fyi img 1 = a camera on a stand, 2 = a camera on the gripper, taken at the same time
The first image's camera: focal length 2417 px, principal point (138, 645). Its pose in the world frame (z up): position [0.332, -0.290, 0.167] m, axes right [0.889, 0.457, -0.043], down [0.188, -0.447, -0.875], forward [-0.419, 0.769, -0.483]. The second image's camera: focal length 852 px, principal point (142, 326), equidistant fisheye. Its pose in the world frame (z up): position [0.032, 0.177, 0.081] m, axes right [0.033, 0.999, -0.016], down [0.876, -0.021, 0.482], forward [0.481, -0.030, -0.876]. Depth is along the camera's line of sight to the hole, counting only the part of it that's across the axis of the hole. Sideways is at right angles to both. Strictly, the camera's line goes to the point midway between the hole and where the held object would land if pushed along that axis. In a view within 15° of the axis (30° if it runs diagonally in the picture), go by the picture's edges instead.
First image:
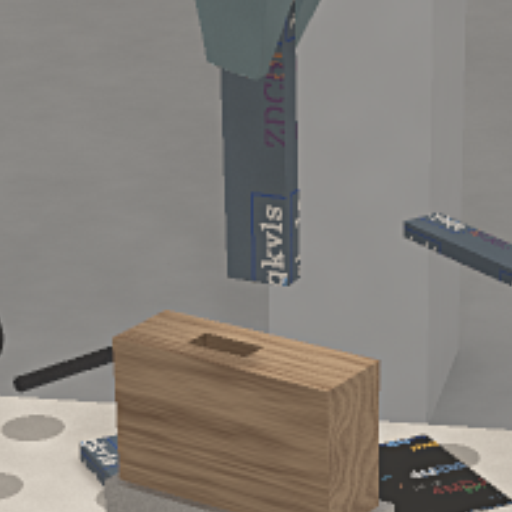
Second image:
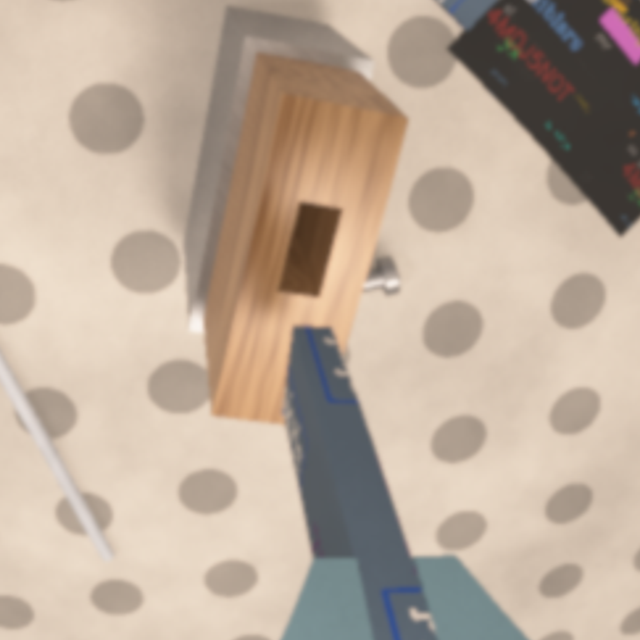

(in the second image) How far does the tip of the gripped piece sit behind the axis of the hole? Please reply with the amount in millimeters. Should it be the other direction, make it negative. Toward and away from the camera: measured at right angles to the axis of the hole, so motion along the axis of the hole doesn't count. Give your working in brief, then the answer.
The second image: tip at (306, 368), hole at (309, 250)
The first image: tip at (263, 278), hole at (225, 345)
Let g be the gap along the axis, d the offset away from the second image's camera, and s the offset to the right in the second image
s ≈ -6.8 mm
In the second image it looks 17.4 mm out along the axis: 0.43 g + 0.9 d + 0.05 s = 17.4
In the first image it looks 15.3 mm out along the axis: 0.93 g - 0.04 d + 0.37 s = 15.3
Solving: g = 19.6 mm, d = 10.3 mm
So: 10.3
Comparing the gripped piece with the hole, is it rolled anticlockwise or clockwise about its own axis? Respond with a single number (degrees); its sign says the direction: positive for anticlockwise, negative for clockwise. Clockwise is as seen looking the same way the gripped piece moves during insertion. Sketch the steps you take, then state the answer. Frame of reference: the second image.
Across its tip, its midline runs from (287, 368) to (326, 369)
Matched to the hole, that would run from (287, 366) to (325, 371)
So it's rolled about 8° anticlockwise
So: 8
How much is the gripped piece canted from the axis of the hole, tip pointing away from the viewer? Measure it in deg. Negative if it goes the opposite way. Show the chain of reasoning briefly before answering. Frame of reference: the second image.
If it were straight, the gripped piece would be seen about 33° from end-on
It's seen about 33° from end-on
Its rear end leans 33 - 33 = 0°
So: 0
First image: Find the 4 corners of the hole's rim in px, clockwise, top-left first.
(186, 343), (205, 332), (264, 346), (245, 357)
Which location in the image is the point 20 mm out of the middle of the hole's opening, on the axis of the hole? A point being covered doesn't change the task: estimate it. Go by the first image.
(223, 266)
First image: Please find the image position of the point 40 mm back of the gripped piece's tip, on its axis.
(259, 110)
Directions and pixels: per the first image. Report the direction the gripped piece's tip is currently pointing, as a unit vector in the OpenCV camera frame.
[0.05, 0.87, 0.48]
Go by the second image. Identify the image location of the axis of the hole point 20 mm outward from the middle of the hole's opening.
(330, 303)
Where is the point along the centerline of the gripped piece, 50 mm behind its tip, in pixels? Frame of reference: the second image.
(366, 596)
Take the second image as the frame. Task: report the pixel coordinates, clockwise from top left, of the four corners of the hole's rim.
(298, 200), (343, 208), (319, 298), (277, 291)
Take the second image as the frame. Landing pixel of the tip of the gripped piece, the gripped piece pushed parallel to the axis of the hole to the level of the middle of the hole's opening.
(290, 311)
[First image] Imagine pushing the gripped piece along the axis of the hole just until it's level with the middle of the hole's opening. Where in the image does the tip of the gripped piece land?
(265, 356)
